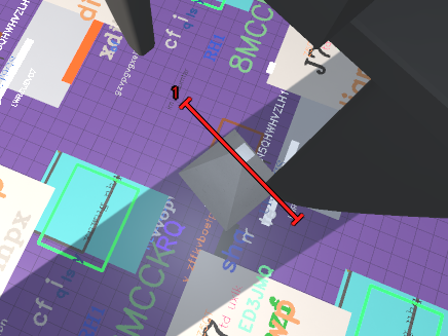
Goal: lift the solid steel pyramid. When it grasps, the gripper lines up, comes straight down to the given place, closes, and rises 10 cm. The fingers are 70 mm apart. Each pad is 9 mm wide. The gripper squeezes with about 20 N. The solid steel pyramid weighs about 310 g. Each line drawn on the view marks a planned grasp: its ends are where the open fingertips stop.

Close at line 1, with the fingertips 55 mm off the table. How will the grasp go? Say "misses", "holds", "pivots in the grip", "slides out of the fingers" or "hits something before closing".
misses
